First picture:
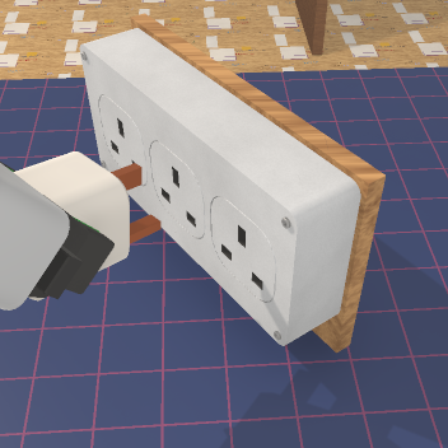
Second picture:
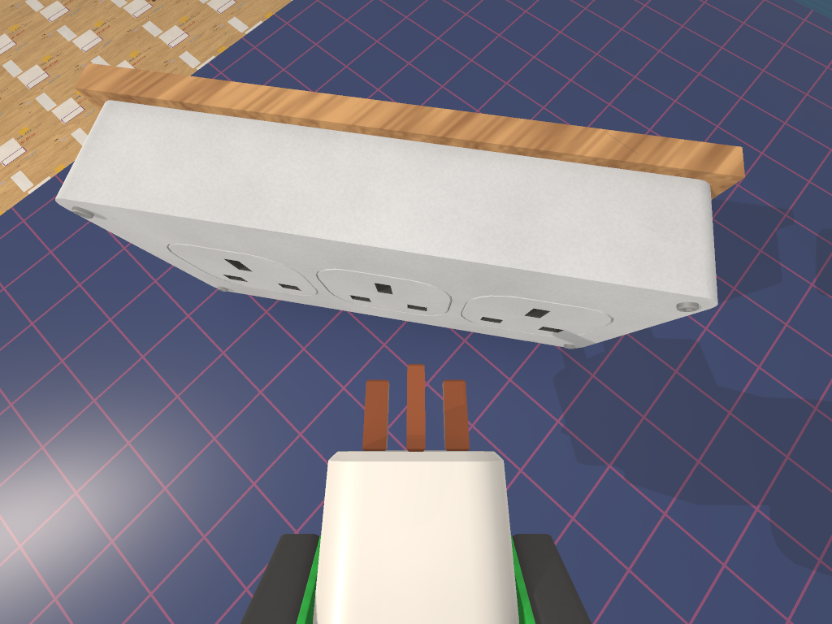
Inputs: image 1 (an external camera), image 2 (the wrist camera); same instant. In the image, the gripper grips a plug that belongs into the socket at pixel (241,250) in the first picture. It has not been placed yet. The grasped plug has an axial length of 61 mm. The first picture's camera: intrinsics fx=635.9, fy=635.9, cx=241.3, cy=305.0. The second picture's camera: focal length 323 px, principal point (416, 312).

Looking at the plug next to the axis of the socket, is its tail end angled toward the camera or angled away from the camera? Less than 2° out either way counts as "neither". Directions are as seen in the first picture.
Toward

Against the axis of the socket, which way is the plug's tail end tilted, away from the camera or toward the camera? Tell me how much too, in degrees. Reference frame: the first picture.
Toward, 12.8°

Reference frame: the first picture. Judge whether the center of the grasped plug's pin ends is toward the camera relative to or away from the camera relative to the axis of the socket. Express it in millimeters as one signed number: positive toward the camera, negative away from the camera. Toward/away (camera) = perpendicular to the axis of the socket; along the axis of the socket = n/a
-9.6
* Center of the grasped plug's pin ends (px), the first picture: (139, 189)
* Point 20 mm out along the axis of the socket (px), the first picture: (202, 269)
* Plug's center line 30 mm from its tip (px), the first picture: (77, 215)
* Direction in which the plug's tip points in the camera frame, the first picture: [0.68, -0.43, 0.60]
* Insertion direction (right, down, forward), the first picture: [0.80, -0.44, 0.41]
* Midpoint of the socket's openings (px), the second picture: (529, 318)
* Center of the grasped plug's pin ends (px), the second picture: (415, 374)
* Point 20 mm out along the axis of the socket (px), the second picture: (524, 377)
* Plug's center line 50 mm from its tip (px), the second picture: (415, 618)
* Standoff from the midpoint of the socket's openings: 26.4 mm
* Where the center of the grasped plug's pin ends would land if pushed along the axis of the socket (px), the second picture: (431, 281)
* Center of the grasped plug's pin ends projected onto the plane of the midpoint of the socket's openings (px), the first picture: (193, 167)
